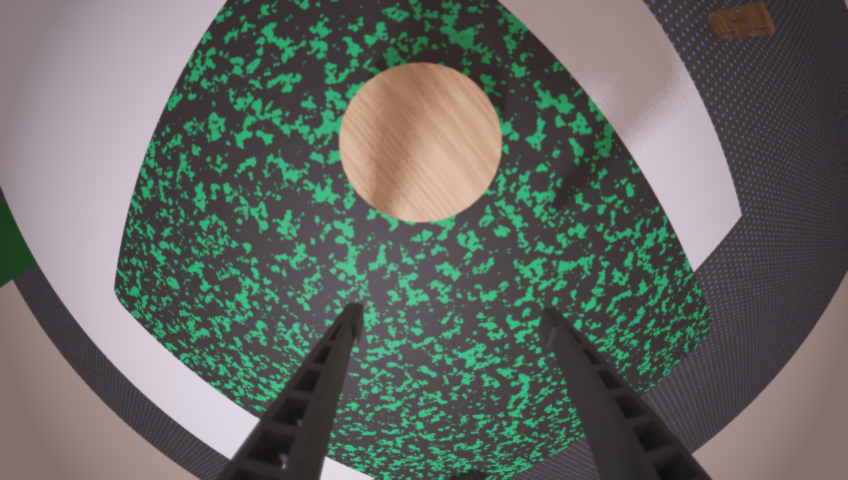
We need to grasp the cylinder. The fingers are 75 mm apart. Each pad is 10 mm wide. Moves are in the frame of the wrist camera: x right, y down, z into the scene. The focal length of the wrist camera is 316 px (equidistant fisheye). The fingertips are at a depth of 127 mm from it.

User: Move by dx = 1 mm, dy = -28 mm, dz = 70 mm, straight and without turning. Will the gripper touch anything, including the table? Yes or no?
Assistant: Yes

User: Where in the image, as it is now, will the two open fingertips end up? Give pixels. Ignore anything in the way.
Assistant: [385, 244] and [503, 248]

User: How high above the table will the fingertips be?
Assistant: -17 mm

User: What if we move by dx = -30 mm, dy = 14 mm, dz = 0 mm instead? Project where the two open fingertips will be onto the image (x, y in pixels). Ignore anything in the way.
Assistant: [299, 341] and [471, 352]

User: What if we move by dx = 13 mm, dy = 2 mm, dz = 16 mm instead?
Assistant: [398, 309] and [552, 311]
